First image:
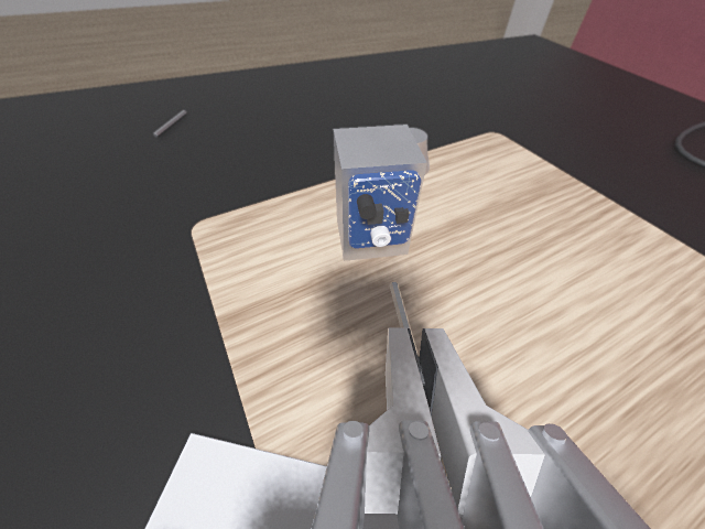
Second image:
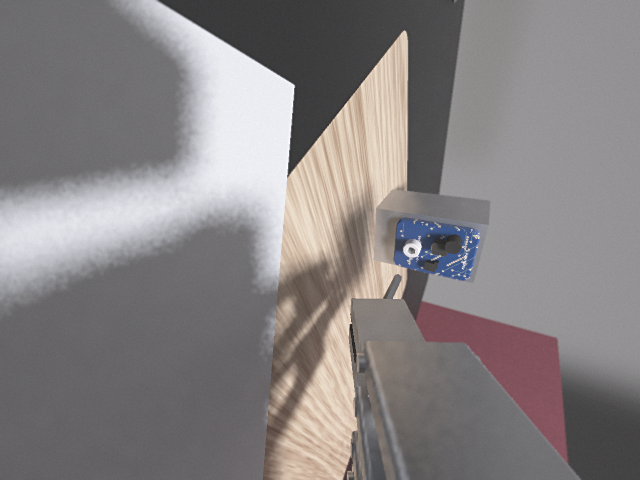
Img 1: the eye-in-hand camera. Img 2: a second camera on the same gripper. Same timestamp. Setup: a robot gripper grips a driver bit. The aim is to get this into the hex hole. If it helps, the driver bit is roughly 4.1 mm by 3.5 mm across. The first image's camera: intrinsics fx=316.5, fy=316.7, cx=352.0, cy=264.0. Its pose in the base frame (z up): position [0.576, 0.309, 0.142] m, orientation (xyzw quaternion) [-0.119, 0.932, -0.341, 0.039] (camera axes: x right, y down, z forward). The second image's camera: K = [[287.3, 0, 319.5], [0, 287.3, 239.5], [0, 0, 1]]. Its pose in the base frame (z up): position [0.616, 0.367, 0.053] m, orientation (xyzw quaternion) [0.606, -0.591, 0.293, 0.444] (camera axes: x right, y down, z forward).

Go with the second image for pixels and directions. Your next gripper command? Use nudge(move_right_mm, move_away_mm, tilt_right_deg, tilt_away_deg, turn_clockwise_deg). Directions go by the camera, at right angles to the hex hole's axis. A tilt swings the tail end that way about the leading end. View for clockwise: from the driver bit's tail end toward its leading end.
nudge(0.0, 0.2, 0, 0, 0)
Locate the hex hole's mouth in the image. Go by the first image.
(381, 240)
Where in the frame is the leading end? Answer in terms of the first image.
(393, 284)
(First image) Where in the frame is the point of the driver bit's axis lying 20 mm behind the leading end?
(404, 323)
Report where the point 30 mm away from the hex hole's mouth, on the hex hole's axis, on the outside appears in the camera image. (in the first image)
(395, 289)
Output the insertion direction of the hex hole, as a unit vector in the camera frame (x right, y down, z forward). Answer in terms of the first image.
[-0.14, -0.76, 0.64]
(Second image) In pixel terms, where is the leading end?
(398, 276)
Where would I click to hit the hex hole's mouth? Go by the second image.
(410, 250)
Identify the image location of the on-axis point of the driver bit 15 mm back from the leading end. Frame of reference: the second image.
(389, 294)
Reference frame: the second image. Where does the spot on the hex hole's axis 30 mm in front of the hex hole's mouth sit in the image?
(396, 280)
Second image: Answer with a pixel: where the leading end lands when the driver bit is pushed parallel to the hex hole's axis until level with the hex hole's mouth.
(410, 250)
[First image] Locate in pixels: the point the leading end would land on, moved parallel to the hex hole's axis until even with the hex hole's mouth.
(381, 240)
